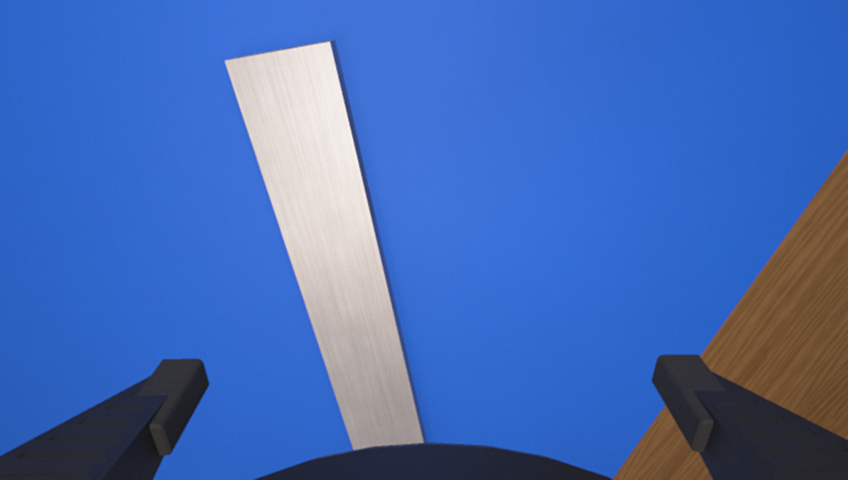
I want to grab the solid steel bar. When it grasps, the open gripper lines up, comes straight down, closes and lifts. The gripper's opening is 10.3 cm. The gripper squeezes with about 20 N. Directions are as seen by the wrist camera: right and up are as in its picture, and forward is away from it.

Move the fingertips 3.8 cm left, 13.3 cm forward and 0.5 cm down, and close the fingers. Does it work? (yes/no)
yes

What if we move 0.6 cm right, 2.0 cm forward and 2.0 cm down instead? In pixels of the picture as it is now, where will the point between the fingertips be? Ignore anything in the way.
(450, 422)

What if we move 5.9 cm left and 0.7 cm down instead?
(172, 398)

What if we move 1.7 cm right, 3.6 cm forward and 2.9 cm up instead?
(483, 242)
